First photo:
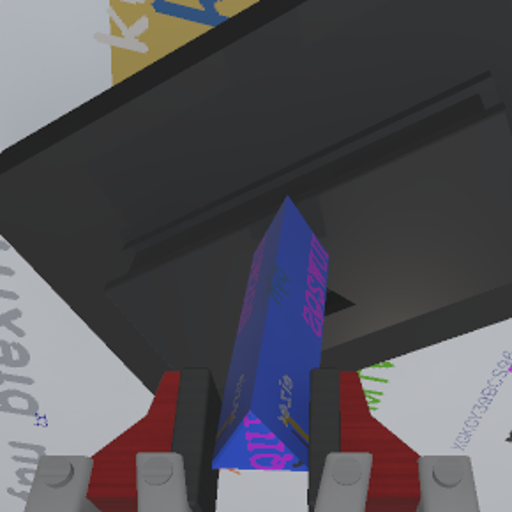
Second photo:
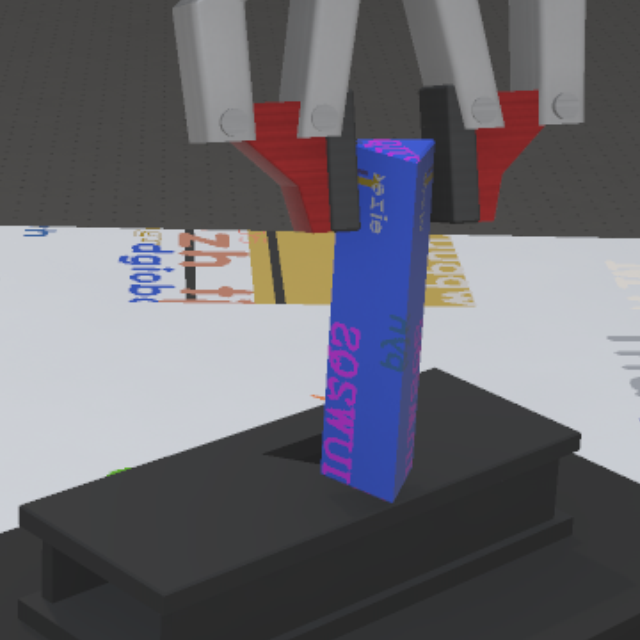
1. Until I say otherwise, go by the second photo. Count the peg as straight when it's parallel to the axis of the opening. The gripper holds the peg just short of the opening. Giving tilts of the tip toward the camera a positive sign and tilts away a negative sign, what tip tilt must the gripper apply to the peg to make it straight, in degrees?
-3°

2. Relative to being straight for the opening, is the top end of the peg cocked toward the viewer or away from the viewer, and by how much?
Away from the viewer, 3°

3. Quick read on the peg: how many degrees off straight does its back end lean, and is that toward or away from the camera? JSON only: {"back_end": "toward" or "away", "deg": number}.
{"back_end": "away", "deg": 3}

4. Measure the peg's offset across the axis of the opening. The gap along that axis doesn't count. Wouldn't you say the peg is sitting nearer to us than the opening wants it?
Yes

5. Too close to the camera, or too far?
Too close.

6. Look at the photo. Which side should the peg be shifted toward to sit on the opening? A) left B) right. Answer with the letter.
A

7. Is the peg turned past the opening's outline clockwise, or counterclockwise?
clockwise

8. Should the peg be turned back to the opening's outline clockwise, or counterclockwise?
counterclockwise
